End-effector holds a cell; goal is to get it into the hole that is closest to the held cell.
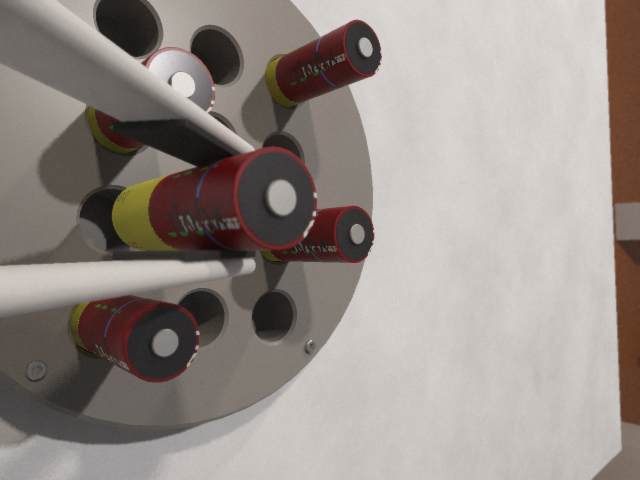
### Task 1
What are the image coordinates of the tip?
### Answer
[146, 216]

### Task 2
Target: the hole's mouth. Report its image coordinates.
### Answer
[114, 220]

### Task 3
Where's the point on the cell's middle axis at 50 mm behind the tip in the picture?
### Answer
[228, 205]

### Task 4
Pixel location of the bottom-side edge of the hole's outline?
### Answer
[120, 251]

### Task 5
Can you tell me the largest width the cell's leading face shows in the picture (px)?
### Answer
68 px

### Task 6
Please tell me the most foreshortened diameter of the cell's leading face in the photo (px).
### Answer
65 px

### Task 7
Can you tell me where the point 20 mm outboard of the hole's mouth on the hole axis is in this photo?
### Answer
[136, 217]

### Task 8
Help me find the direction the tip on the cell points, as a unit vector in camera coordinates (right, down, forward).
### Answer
[-0.65, 0.02, 0.76]

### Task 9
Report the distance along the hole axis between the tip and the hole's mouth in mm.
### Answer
22.4 mm

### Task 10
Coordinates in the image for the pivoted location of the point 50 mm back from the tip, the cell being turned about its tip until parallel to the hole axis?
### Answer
[228, 205]

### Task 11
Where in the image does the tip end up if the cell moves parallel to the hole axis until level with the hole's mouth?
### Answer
[121, 220]

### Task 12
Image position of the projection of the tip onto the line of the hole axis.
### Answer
[138, 216]

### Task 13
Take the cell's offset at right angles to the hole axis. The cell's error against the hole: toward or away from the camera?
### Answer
Away

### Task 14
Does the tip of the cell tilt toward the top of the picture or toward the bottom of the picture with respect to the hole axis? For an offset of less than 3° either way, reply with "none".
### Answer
none
